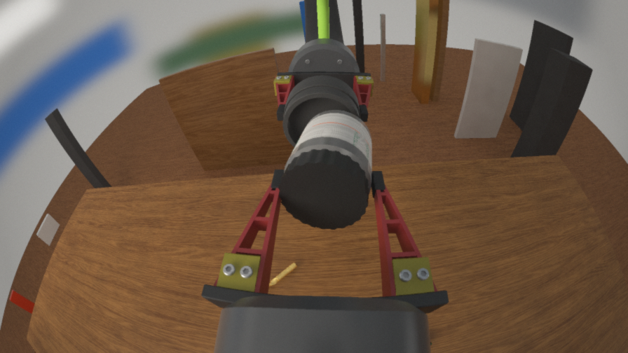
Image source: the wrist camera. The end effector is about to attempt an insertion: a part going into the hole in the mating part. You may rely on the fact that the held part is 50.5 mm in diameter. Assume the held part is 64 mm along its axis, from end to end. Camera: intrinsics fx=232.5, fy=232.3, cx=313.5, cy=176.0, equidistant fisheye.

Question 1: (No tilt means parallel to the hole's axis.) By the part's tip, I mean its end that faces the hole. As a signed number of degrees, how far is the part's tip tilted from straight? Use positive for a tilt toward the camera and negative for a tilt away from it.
-8°

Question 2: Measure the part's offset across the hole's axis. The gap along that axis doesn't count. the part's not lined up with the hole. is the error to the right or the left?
to the right

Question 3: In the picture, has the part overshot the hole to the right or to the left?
It has overshot to the right.

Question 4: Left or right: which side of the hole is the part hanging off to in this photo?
right

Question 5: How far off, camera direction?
4.0 mm too far from the camera.

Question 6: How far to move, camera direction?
4.0 mm toward the camera.

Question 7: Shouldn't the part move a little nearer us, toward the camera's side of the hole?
Yes

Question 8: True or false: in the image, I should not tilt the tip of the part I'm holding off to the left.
False
